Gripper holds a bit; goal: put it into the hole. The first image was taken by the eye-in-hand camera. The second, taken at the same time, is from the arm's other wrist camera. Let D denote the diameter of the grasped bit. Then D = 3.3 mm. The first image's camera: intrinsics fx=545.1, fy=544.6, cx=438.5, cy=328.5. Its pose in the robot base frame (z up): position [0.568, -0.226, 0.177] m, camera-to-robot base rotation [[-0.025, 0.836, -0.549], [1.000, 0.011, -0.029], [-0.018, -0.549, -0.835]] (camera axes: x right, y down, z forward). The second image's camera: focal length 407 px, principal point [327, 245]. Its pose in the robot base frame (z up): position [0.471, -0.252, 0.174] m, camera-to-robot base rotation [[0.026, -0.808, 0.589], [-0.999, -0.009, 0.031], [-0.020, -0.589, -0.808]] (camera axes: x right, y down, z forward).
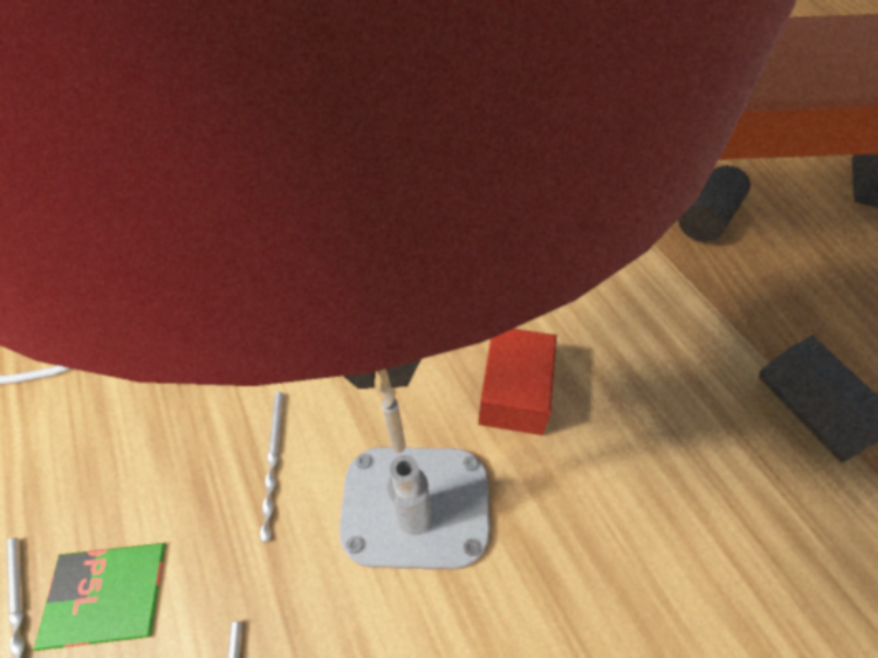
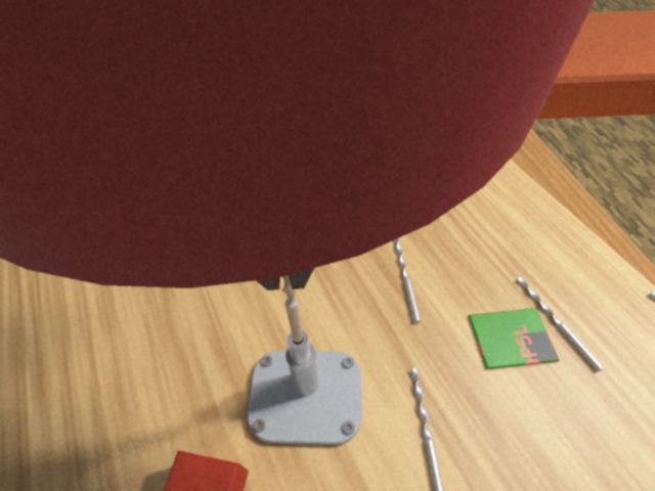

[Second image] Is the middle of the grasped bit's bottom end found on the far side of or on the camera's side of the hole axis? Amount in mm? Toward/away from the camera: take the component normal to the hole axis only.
Camera's side, 3 mm
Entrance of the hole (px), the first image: [404, 468]
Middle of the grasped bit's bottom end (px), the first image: [399, 446]
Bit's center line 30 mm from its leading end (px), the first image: [386, 387]
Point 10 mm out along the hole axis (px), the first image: [400, 453]
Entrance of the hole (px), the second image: [297, 338]
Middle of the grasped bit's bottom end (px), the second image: [297, 337]
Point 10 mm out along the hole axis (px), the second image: [295, 325]
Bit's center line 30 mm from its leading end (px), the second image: [288, 288]
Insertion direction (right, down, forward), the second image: [0.02, 0.59, 0.81]
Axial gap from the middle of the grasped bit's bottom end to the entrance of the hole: 7 mm
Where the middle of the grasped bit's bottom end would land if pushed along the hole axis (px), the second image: [299, 346]
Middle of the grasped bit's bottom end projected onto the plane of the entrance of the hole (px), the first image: [401, 457]
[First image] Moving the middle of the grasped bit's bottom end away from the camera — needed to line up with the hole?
No
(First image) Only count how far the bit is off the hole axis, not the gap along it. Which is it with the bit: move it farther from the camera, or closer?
Move it closer to the camera, 3 mm.
